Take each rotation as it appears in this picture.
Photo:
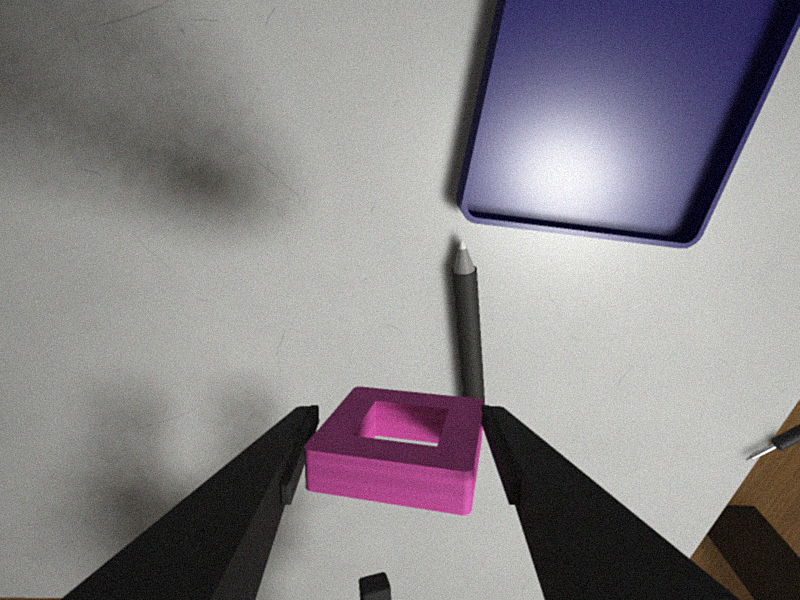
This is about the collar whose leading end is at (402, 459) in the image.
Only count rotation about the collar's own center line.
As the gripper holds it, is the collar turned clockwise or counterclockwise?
Clockwise
